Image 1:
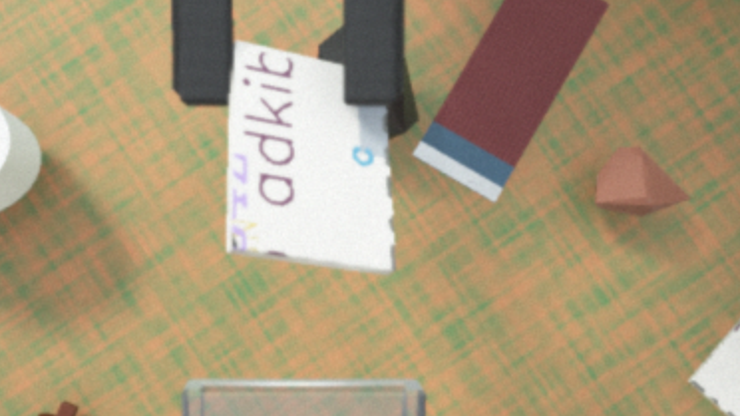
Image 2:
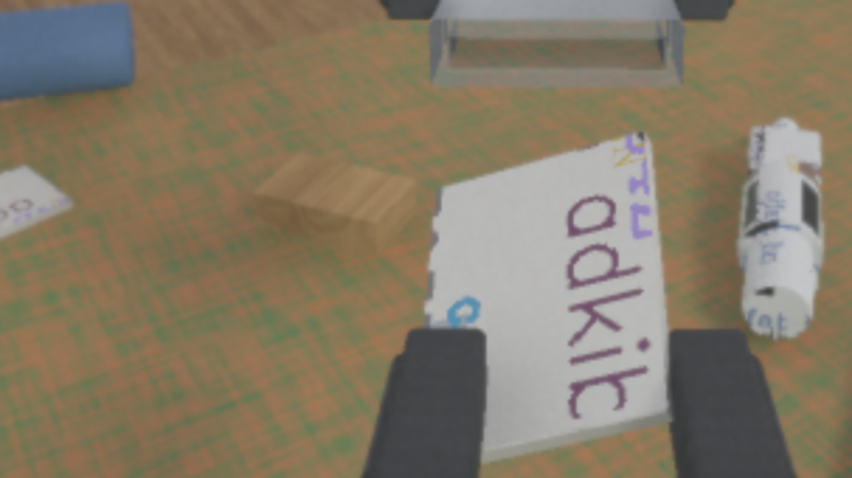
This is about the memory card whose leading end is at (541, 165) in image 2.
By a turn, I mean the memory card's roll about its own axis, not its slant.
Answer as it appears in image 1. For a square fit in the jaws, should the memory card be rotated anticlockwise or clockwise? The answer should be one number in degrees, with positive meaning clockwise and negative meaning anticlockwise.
-22

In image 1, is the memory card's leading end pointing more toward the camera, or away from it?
toward
